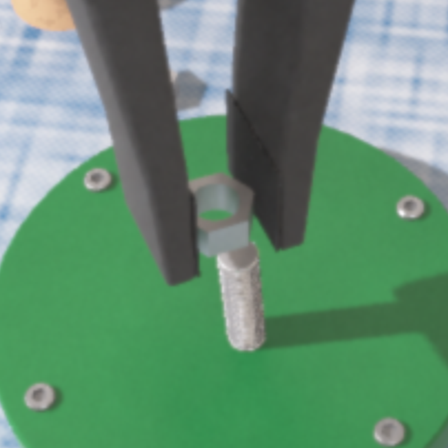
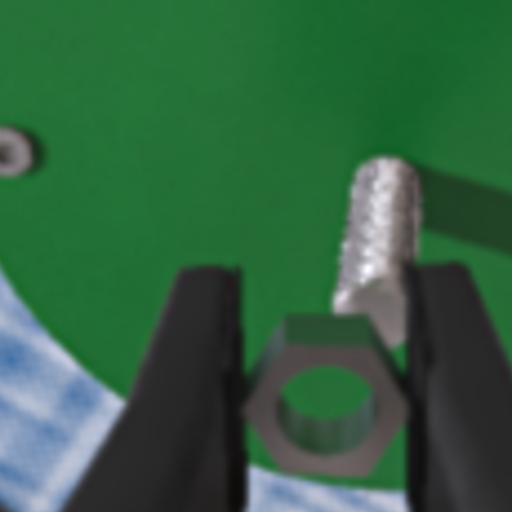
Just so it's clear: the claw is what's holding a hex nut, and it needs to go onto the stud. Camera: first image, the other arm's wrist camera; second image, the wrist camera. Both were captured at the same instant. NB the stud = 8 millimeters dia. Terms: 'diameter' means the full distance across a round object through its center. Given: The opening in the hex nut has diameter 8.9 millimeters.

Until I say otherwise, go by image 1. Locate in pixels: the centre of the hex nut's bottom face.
[215, 227]
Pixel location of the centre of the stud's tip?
[238, 254]
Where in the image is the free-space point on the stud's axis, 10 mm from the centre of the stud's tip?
[234, 223]
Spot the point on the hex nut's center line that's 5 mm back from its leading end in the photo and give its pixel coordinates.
[215, 208]
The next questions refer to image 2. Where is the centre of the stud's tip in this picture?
[372, 319]
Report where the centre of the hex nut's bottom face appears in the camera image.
[326, 376]
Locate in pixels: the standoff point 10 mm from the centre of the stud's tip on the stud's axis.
[366, 373]
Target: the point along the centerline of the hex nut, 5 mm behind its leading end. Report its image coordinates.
[326, 401]
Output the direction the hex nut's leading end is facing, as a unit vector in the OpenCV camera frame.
[-0.02, -0.35, 0.94]
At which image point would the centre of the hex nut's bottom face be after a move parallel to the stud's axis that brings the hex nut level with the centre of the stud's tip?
[335, 317]
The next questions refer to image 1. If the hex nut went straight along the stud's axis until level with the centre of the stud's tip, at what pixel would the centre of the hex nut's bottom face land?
[220, 260]
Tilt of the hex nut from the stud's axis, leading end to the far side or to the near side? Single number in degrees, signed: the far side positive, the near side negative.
-6
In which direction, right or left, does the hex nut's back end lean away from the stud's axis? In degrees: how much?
right, 4°
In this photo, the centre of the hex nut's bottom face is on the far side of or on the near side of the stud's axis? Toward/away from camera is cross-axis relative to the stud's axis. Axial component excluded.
near side
